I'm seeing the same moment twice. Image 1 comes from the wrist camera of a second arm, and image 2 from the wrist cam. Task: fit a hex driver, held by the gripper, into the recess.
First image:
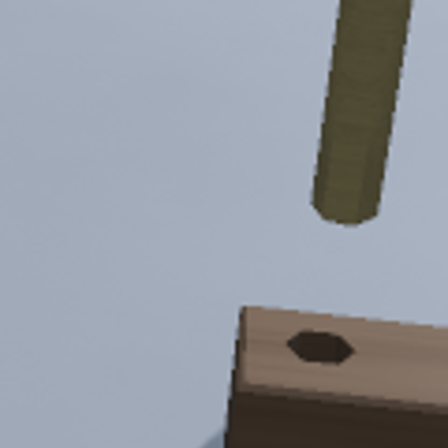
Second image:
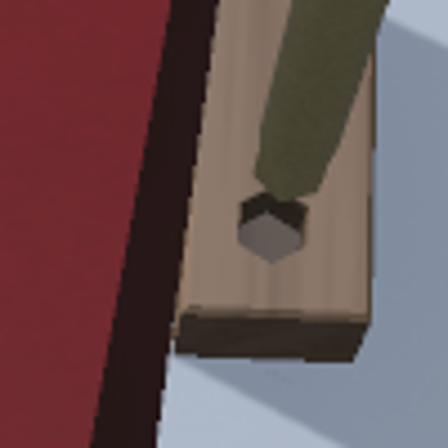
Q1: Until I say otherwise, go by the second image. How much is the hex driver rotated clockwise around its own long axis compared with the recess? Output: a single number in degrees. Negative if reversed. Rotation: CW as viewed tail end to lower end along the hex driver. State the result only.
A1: 12
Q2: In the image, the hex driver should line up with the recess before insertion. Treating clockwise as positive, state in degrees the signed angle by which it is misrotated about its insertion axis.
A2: +12°
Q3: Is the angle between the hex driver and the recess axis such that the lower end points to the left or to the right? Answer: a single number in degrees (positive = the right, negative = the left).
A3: 0
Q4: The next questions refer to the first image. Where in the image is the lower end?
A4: (343, 213)
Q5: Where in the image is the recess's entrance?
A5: (320, 347)
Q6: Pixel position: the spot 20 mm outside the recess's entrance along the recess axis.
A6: (343, 196)
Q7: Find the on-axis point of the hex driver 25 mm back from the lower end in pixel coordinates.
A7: (375, 7)
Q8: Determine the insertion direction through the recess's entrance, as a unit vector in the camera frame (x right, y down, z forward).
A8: [-0.08, 0.88, 0.46]
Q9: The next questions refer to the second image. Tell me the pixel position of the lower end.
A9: (290, 167)
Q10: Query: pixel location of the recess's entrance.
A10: (273, 224)
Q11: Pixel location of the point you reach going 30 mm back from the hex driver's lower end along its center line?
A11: (323, 55)
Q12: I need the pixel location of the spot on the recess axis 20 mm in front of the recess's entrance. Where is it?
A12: (291, 162)
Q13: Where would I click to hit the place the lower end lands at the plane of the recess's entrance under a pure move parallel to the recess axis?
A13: (273, 222)
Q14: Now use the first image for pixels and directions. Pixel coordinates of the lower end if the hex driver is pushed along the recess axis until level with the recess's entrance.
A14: (322, 347)
